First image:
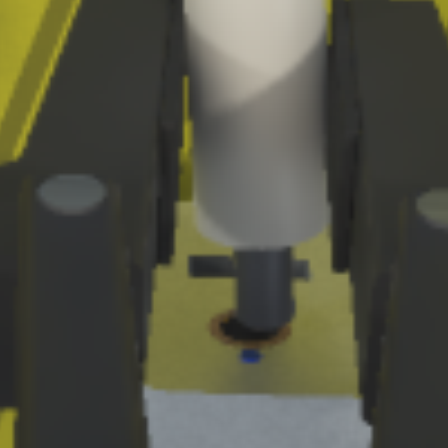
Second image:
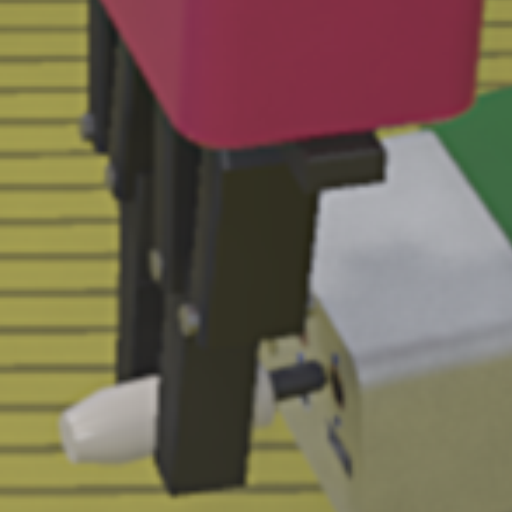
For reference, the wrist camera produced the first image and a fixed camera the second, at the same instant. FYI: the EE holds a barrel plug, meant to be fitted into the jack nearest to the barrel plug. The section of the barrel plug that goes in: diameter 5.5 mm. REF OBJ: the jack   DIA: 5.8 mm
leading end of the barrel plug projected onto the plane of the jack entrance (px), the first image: (264, 340)
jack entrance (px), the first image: (249, 328)
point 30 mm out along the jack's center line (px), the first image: (264, 31)
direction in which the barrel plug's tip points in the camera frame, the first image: [0.02, 0.94, 0.35]
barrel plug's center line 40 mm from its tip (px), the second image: (90, 433)
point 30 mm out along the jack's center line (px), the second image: (160, 427)
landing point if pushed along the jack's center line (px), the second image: (333, 371)
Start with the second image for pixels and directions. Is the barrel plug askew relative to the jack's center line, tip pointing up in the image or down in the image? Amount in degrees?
up, 1°
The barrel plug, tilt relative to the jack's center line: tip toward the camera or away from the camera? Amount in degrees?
away, 5°
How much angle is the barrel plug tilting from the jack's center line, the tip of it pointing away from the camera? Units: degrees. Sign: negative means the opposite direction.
+5
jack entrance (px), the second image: (337, 387)
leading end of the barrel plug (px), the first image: (265, 321)
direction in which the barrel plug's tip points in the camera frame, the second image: [0.91, -0.21, 0.36]
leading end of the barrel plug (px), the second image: (322, 373)
